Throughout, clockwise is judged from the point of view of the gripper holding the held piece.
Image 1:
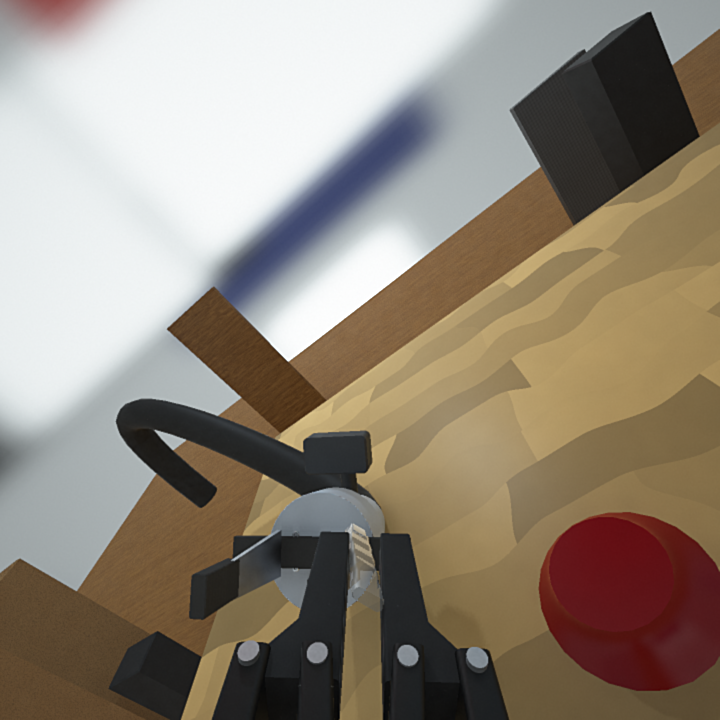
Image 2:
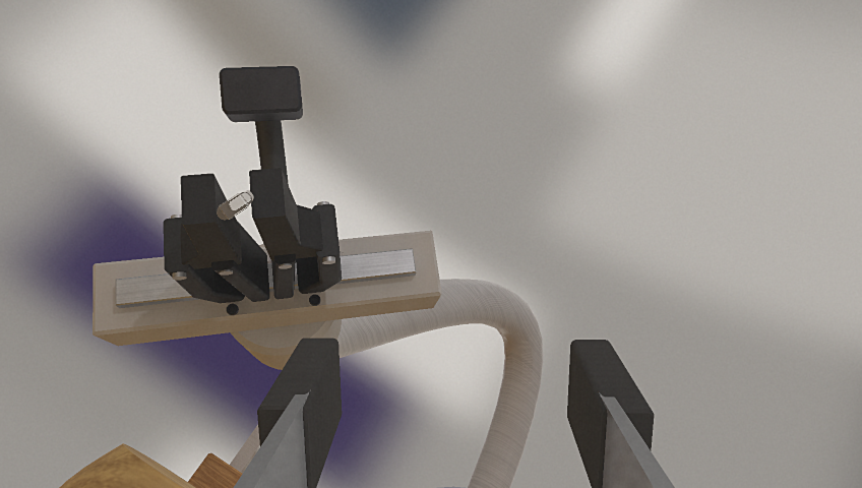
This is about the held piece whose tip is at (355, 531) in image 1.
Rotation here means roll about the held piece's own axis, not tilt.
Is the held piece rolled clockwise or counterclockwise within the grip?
clockwise

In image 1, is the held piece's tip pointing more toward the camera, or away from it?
away

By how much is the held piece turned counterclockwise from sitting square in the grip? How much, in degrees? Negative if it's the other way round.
-29

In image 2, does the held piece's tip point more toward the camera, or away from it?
toward
